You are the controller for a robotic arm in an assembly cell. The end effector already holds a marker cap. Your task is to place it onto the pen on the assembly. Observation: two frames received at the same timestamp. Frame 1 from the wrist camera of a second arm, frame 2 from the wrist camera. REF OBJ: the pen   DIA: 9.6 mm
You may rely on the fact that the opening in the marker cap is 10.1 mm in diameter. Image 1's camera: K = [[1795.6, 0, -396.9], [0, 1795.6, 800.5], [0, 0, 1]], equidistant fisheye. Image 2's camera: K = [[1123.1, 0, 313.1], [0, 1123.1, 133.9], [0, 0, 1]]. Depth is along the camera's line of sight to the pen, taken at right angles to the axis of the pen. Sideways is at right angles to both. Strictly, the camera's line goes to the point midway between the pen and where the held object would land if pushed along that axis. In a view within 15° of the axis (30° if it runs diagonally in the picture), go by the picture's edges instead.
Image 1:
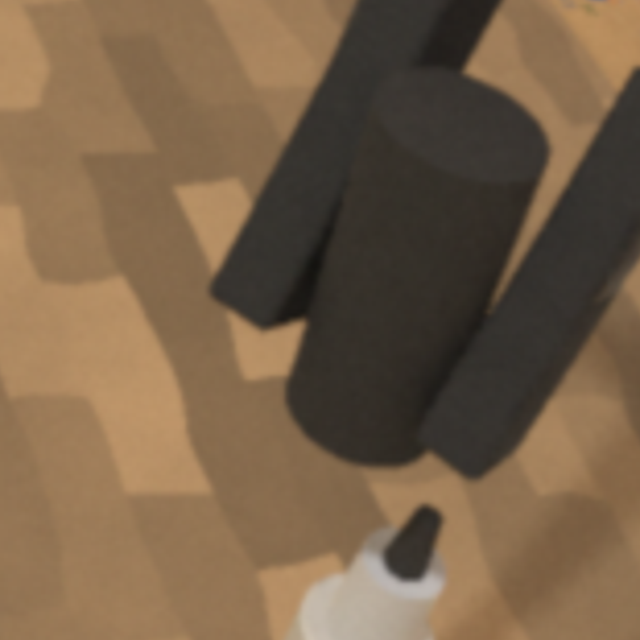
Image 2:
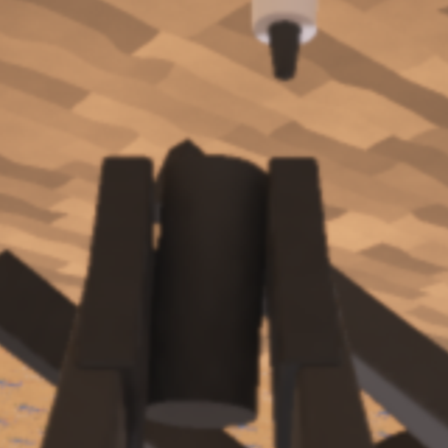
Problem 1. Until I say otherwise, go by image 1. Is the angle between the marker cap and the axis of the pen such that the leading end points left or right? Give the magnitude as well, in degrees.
2° right
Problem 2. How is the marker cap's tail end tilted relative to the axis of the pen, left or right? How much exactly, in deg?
2° left
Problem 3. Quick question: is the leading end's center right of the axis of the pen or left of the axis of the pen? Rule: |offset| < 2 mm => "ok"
left
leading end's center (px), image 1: (360, 411)
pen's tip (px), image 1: (429, 516)
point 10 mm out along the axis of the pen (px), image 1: (465, 445)
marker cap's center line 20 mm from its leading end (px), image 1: (424, 237)
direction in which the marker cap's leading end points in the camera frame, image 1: [0.05, 0.52, 0.85]
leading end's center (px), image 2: (216, 175)
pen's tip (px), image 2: (284, 75)
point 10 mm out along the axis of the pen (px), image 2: (284, 143)
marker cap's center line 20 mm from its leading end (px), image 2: (206, 322)
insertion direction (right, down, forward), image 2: [-0.01, -0.89, 0.45]
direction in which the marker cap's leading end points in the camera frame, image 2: [0.03, -0.89, 0.45]
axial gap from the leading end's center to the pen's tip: 12 mm
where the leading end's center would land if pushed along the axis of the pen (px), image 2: (219, 96)
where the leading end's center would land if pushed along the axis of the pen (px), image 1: (322, 498)
